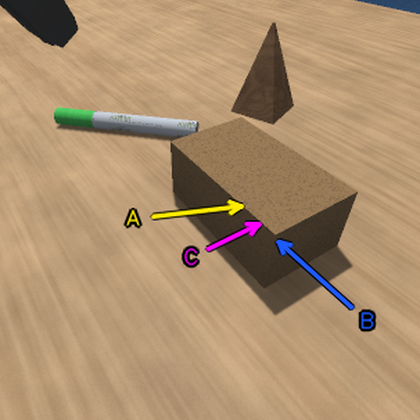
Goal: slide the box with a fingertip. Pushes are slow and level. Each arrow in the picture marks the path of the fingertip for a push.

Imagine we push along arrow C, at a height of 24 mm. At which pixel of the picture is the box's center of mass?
(251, 191)

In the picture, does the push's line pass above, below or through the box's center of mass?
Below it

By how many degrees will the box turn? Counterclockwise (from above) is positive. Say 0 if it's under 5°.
12
